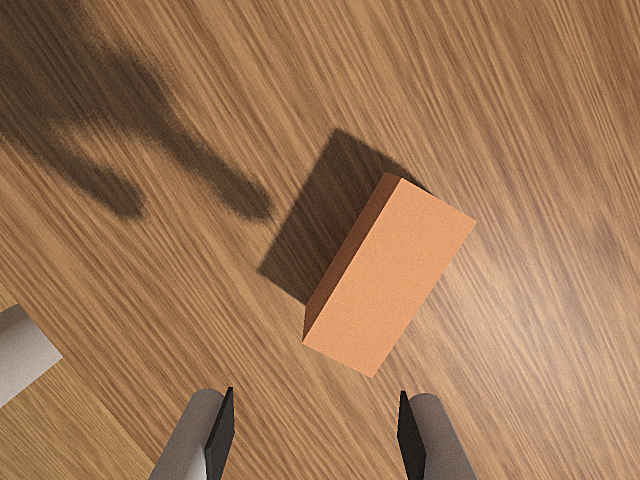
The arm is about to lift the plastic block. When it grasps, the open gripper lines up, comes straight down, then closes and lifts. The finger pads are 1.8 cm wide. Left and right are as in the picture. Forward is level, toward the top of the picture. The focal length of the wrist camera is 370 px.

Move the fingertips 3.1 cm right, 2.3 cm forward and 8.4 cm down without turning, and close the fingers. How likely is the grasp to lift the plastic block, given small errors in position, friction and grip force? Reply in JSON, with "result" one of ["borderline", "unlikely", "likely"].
{"result": "borderline"}

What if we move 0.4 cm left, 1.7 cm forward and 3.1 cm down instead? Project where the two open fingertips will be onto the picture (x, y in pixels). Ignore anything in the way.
[238, 321] and [373, 323]

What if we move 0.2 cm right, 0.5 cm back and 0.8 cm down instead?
[245, 407] and [399, 410]

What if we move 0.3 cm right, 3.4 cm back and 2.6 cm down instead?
[260, 436] and [389, 439]

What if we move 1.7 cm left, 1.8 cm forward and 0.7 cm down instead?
[186, 349] and [347, 352]

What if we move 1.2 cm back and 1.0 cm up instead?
[229, 464] and [402, 468]

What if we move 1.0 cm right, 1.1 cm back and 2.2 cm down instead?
[274, 397] and [412, 399]

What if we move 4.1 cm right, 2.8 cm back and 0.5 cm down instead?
[355, 469] and [505, 472]

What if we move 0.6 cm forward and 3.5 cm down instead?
[252, 340] and [382, 342]
